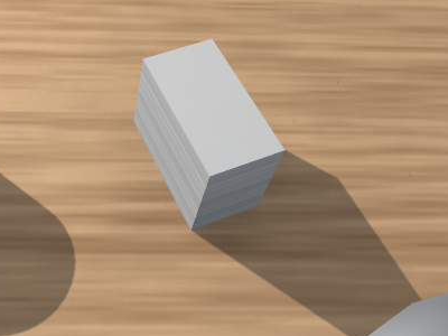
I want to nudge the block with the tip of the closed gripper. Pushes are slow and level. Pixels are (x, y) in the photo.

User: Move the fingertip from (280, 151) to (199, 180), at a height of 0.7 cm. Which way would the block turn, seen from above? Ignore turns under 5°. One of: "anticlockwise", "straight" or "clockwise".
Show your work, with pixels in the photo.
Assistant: In the photo, it goes mostly left.
The center of mass is at (201, 134). Projected to the push's height, it's at (195, 152).
The push's line passes below the center of mass.
Pushing left, below the center of mass, turns it clockwise.
Answer: clockwise
